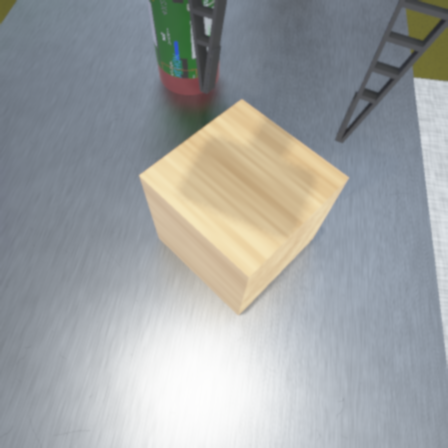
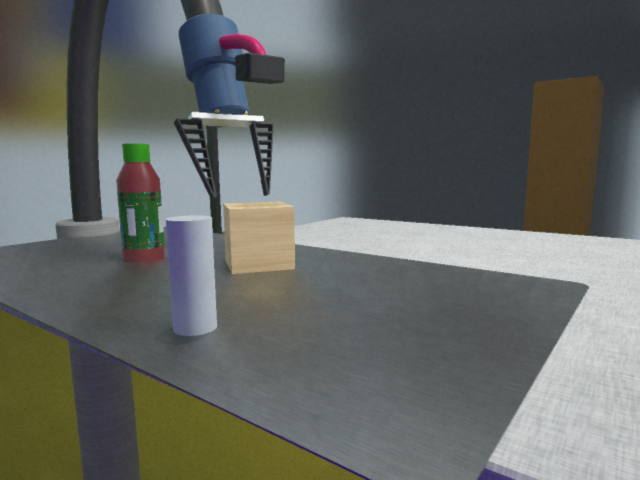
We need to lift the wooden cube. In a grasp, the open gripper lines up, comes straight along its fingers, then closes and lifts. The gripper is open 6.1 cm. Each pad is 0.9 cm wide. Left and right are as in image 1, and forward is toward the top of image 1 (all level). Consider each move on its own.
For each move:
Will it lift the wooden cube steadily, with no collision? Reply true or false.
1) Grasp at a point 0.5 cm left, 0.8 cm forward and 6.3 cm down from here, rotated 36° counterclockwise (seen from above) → false
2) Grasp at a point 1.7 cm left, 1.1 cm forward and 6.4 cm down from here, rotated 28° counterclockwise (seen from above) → false
